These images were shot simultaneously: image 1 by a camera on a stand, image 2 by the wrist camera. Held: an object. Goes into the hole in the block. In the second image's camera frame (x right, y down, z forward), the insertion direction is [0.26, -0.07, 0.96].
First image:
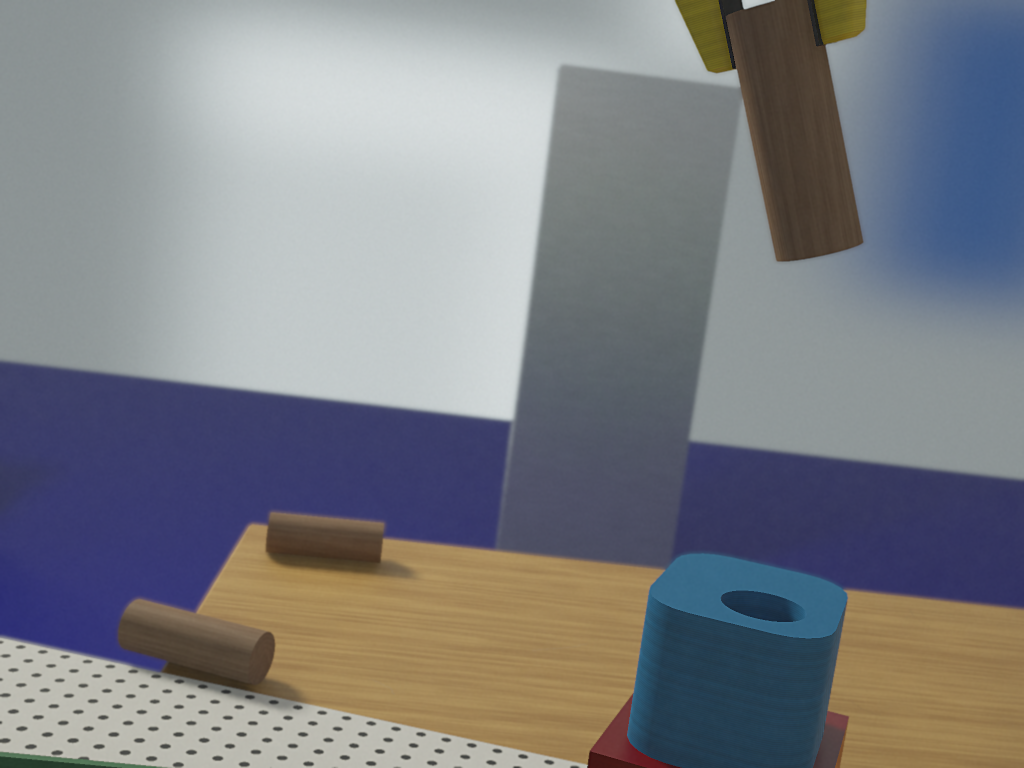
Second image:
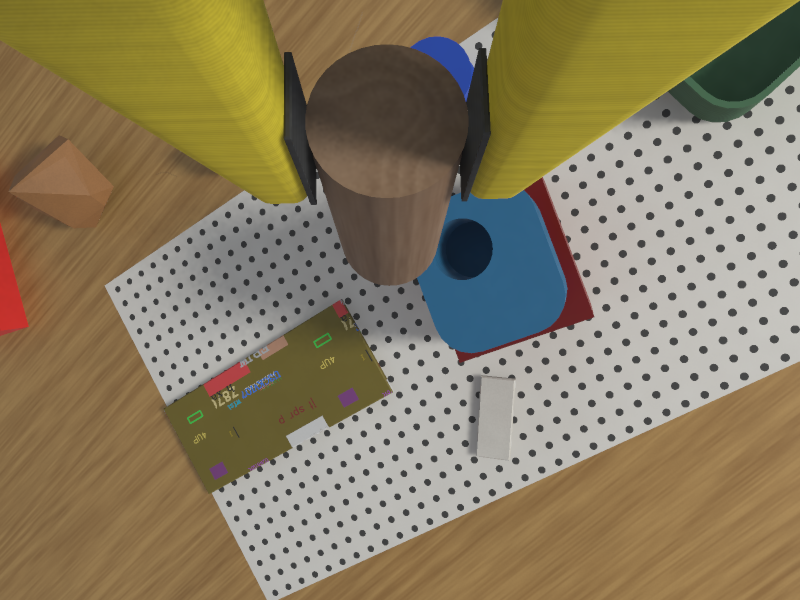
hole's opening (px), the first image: [763, 605]
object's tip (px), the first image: [819, 251]
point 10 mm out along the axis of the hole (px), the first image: [770, 565]
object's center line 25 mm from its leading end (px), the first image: [797, 141]
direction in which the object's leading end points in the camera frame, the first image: [0.24, 0.96, 0.17]
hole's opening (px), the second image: [461, 249]
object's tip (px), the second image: [390, 238]
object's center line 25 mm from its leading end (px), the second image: [389, 199]
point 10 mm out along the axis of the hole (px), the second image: [456, 249]
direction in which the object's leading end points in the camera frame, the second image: [-0.01, 0.16, 0.99]
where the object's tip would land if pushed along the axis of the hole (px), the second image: [461, 243]
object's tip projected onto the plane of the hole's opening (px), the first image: [759, 607]
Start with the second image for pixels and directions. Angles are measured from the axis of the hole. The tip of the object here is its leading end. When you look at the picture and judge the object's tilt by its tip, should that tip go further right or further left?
The tip should go further right.
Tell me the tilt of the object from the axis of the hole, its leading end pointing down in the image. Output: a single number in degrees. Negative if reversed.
13.7
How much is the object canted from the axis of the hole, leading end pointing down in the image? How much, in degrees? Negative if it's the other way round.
13.7
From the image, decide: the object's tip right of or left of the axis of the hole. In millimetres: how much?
0.1 mm left
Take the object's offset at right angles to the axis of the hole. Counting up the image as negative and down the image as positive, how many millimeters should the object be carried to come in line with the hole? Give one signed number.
+1.8 mm
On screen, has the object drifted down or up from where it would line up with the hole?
Up
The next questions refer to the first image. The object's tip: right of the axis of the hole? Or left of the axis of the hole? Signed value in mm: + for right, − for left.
-0.8
